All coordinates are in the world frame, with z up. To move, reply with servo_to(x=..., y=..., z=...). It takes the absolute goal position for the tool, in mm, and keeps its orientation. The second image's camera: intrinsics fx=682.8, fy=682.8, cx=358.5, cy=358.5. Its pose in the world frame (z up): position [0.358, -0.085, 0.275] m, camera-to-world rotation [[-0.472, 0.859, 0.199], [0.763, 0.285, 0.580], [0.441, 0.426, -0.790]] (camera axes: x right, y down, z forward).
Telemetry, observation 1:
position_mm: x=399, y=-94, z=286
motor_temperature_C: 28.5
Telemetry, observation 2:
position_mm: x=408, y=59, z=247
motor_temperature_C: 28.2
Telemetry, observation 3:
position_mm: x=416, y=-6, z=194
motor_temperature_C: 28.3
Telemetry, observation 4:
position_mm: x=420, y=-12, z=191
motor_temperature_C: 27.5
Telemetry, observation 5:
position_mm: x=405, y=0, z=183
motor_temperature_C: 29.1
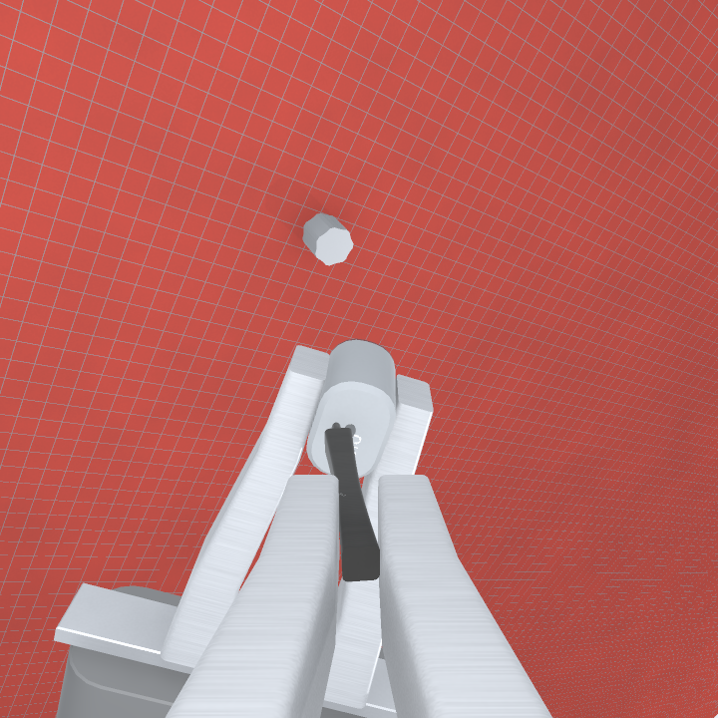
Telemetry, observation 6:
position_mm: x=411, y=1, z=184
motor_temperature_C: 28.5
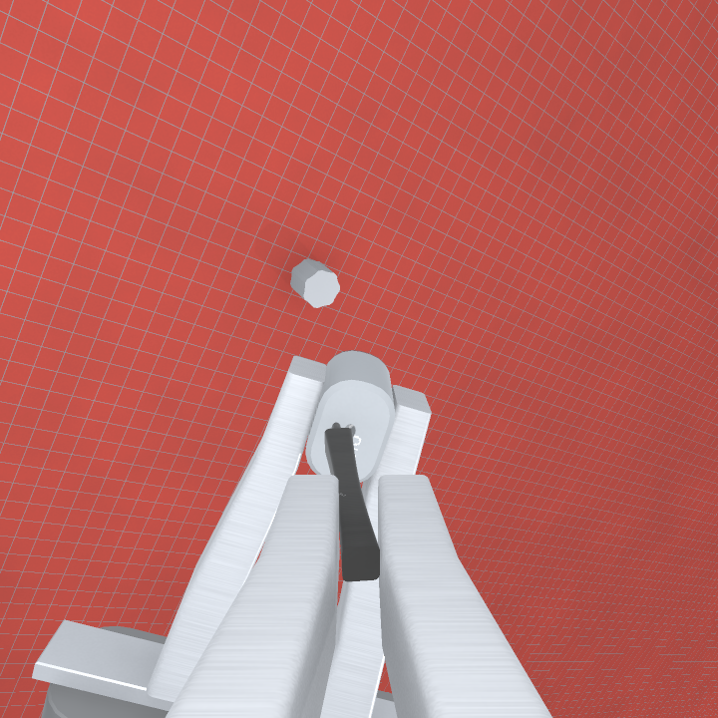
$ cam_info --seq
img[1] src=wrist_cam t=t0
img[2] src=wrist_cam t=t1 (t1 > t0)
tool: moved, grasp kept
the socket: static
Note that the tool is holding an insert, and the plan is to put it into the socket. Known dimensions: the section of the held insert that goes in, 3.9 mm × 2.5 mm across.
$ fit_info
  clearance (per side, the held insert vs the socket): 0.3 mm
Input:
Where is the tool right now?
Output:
x=411, y=1, z=184
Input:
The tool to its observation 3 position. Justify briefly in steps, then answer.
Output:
Now at x=411, y=1, z=184
Move by x=5, y=-7, z=10
x: 411 + 5 = 416
y: 1 - 7 = -6
z: 184 + 10 = 194
Final answer: servo_to(x=416, y=-6, z=194)
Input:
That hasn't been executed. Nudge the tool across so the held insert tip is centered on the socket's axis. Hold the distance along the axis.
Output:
servo_to(x=411, y=4, z=186)
